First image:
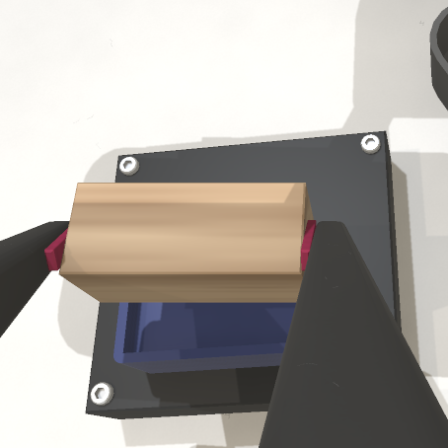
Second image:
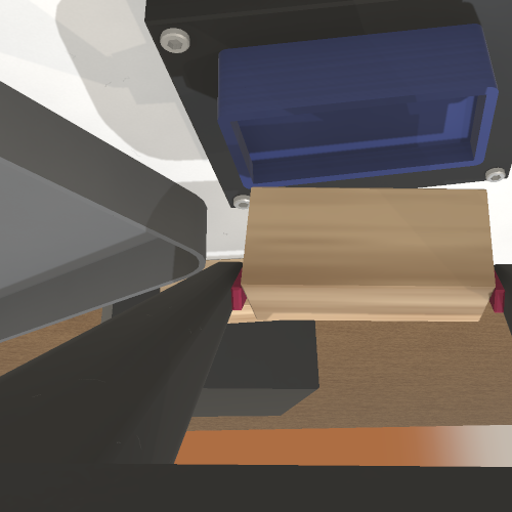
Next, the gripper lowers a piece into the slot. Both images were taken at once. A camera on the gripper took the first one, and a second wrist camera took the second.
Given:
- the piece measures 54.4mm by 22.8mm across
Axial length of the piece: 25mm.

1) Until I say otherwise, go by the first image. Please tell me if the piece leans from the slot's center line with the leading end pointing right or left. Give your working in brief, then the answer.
Leading end at (210, 261)
20 mm back along its center line: (190, 233)
If it were straight, that would be at (181, 235)
The difference has a component of 9.0 px right
At about 4.07 px/mm, that's 9.0 / 4.07 = 2.2 mm
Its back end leans asin(2.2 / 20) = 6° that way, so its leading end points left
Answer: Left
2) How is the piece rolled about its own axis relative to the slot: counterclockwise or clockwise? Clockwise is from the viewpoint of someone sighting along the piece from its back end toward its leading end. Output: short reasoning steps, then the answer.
Across its leading end, its midline runs from (110, 261) to (310, 261)
Matched to the slot, that would run from (109, 265) to (311, 257)
So it's rolled about 2° clockwise
Answer: Clockwise
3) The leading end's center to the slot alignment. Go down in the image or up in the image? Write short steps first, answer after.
Leading end at (210, 261), slot at (228, 296)
Gap along the axis ≈ 16.4 mm
Pushed straight in, it lands at (229, 278)
Its miss has a component of 18.2 px up in the image
Scale that way ≈ 3.37 px/mm
Offset = 18.2 / 3.37 = 5.4 mm
Answer: Down
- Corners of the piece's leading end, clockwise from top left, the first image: (116, 223), (312, 223), (309, 301), (103, 301)
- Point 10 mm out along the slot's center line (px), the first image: (217, 287)
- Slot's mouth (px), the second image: (361, 142)
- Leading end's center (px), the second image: (368, 209)
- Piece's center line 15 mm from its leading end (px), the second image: (368, 266)
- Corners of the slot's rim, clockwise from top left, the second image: (229, 121), (486, 94), (474, 160), (253, 184)
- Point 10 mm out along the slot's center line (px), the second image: (365, 176)
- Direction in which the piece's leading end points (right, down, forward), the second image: [0.01, -0.88, 0.48]
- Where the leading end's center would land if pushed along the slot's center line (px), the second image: (362, 154)
